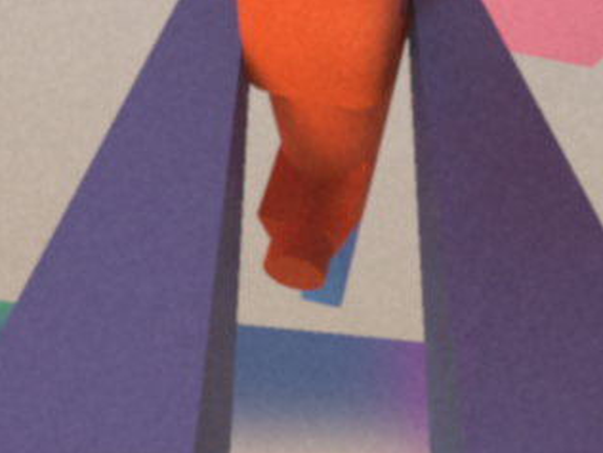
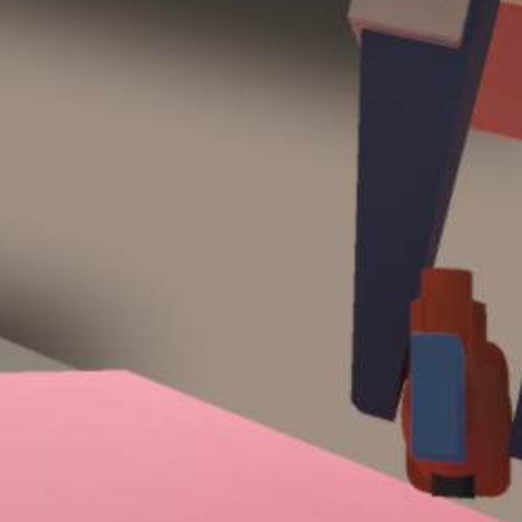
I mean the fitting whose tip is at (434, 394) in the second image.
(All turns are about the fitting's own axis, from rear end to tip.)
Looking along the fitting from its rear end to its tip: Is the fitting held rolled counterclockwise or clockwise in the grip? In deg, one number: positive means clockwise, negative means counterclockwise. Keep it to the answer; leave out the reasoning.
13

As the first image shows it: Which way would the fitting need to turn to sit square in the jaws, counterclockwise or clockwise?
counterclockwise
